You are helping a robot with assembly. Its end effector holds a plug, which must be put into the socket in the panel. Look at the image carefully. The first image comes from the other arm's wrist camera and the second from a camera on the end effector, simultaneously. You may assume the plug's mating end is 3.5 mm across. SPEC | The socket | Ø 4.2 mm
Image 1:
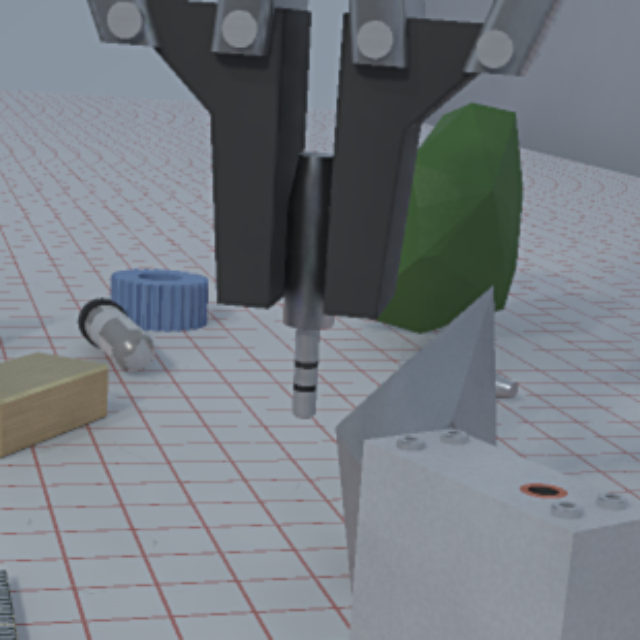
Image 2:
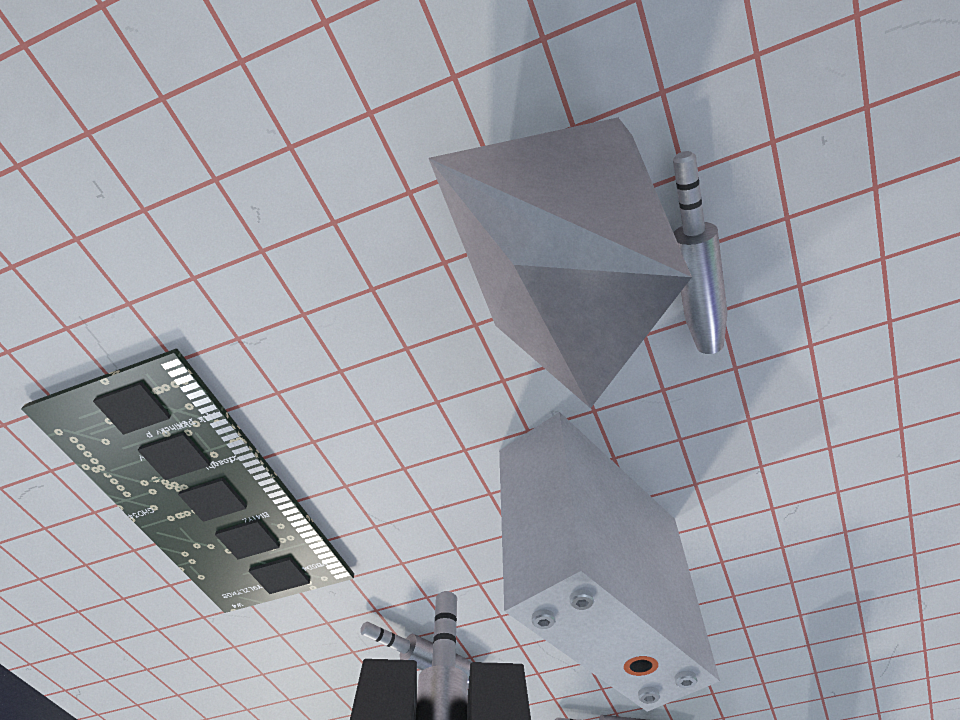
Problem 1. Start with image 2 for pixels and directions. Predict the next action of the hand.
Swing the plug's rear end 3° closer to the camera, pivoting on its tip. Move the plug 32.1 mm right and 25.5 mm farther from the camera. Then push it straight in.
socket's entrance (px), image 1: (543, 491)
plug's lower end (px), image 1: (303, 416)
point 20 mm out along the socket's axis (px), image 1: (560, 341)
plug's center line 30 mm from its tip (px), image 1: (313, 211)
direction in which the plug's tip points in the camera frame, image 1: [-0.06, 0.94, 0.35]
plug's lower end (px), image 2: (446, 595)
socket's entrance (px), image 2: (640, 665)
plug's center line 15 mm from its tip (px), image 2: (442, 684)
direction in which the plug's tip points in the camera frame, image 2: [0.01, -0.63, 0.78]
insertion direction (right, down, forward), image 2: [0.01, -0.59, 0.81]
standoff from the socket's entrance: 1.1 mm
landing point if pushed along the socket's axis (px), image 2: (446, 589)
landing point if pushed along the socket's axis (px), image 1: (303, 423)
